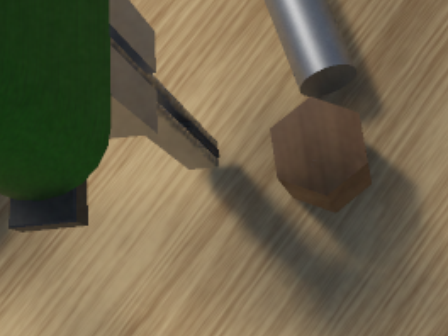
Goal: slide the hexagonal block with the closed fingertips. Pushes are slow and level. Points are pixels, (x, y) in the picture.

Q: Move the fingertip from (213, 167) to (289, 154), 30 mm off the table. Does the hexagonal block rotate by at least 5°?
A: No

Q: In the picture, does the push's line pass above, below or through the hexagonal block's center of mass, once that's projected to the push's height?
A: Through it

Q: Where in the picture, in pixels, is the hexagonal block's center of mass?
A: (324, 157)
